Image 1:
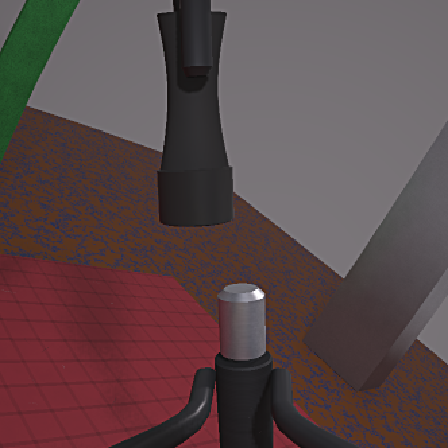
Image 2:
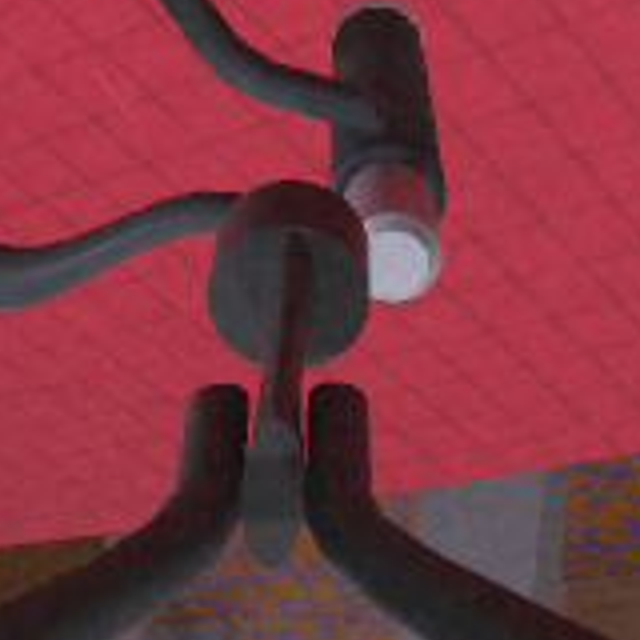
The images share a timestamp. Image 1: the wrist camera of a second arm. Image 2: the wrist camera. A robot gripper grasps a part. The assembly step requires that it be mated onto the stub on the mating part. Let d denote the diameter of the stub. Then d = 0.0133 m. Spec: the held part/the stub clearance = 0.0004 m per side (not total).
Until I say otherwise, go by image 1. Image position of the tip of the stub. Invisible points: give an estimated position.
(240, 288)
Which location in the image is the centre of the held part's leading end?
(196, 219)
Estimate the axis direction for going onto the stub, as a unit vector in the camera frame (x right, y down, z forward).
[0.01, 0.95, 0.30]
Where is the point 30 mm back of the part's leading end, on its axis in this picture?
(192, 94)
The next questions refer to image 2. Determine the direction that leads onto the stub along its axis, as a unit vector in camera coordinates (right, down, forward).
[0.01, -0.38, 0.93]
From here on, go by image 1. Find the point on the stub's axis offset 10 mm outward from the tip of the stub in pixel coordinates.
(239, 253)
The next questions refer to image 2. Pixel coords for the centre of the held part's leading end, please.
(292, 249)
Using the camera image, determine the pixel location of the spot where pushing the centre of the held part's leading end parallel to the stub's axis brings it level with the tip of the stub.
(296, 173)
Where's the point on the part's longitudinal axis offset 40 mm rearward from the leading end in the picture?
(277, 437)
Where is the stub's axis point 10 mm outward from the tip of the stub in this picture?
(396, 299)
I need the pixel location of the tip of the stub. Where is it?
(393, 263)
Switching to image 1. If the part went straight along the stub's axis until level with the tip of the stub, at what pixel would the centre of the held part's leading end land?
(201, 307)
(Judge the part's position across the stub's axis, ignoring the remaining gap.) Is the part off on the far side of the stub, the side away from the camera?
No
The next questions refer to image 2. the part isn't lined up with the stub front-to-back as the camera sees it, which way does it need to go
back, away from the camera
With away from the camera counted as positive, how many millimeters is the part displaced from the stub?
-13 mm
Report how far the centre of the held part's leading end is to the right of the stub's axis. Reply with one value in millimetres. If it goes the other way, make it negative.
-12
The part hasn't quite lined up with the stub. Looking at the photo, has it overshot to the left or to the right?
It has overshot to the left.
